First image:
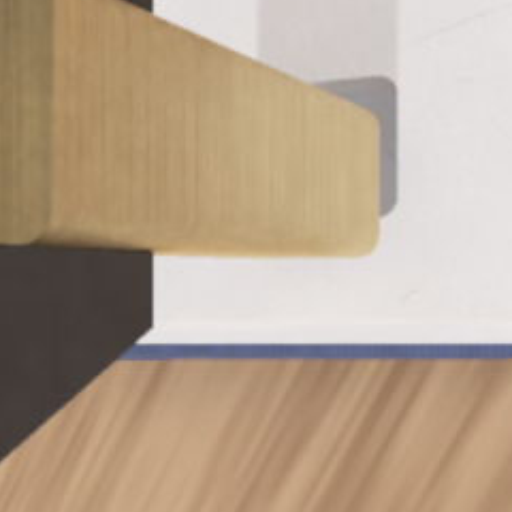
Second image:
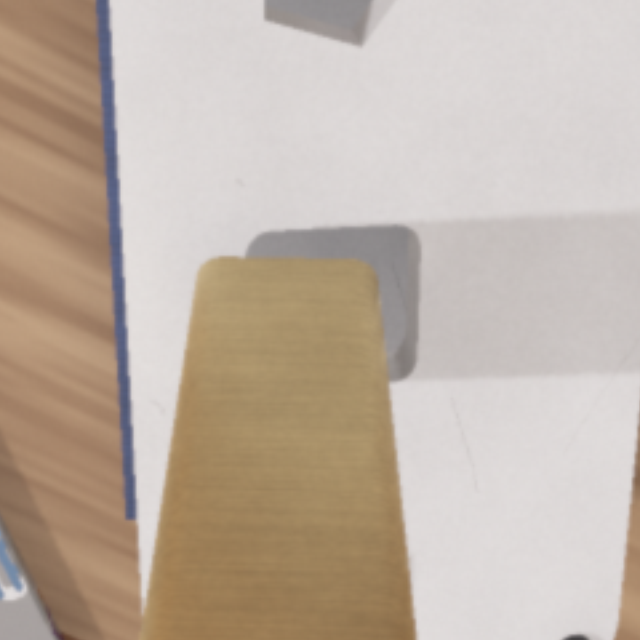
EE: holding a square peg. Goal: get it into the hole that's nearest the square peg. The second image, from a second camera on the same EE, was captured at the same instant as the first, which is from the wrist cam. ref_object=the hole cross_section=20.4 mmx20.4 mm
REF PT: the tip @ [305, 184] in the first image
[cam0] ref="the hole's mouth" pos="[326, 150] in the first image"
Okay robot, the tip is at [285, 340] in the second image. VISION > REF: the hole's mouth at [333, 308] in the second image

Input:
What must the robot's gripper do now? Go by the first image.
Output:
Tilt the square peg's rear end 7 deg up in the image, pivoting on its tip. Shift the square peg 1 mm right and 7 mm up in the image. Then slide it straight in.
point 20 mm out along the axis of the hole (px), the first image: [282, 118]
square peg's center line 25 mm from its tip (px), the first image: [242, 171]
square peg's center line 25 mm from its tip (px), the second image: [282, 450]
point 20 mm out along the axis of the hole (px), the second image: [358, 385]
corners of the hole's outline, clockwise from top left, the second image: [244, 231], [422, 223], [416, 381], [247, 390]
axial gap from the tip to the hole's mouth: 9 mm
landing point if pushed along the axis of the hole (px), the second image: [277, 308]
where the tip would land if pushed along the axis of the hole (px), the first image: [323, 195]

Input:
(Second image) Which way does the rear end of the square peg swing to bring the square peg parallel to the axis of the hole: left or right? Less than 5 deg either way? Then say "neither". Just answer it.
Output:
right

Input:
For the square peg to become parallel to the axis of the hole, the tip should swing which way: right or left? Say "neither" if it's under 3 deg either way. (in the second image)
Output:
left
